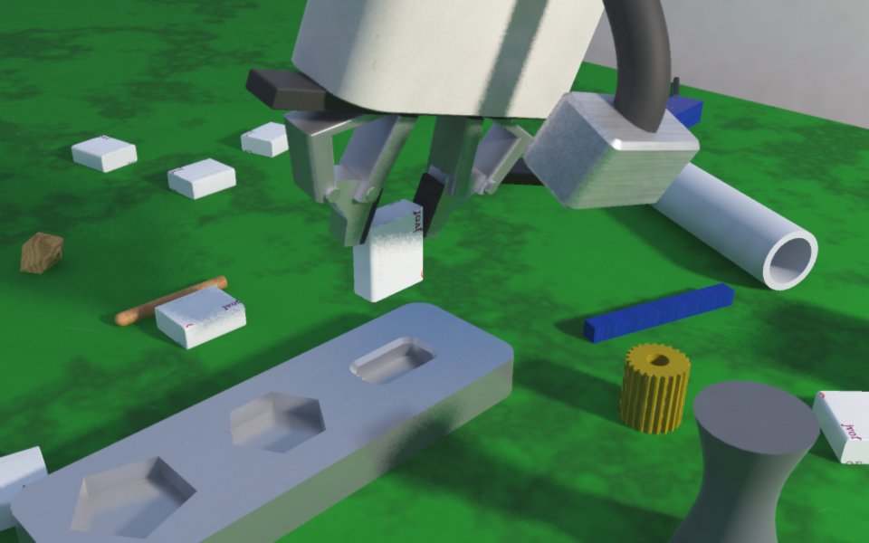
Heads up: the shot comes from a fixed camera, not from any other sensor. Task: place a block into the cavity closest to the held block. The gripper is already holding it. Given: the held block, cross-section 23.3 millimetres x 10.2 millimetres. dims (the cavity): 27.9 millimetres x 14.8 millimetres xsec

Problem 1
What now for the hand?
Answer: It's lined up and straight, so guide it straight in.
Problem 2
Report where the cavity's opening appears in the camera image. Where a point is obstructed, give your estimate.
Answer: (394, 359)
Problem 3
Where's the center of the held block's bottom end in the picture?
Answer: (389, 286)
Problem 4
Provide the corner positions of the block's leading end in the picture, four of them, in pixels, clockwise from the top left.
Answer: (352, 292), (404, 269), (424, 279), (373, 303)
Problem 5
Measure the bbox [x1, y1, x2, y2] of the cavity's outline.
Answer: [350, 336, 437, 384]
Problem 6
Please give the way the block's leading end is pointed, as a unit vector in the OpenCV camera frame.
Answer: [-0.01, 0.88, 0.48]
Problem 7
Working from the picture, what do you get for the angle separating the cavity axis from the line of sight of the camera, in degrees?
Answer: 56°
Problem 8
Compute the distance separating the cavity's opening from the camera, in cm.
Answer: 32.4 cm
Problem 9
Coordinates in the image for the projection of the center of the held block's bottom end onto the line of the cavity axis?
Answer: (393, 285)
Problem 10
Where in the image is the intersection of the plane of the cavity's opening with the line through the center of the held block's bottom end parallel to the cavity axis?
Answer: (390, 360)
